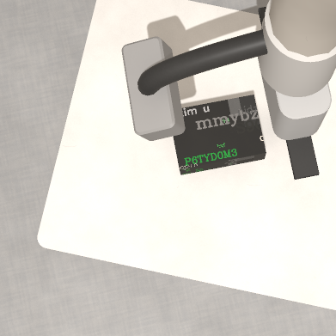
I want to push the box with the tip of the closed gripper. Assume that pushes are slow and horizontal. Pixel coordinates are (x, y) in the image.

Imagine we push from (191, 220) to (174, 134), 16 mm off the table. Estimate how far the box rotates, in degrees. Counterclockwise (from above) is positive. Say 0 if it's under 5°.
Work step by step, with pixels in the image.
In the image, it goes mostly up.
The center of mass is at (217, 135).
The push's line passes left of the center of mass.
Pushing up, left of the center of mass, turns it clockwise.
Answer: -39
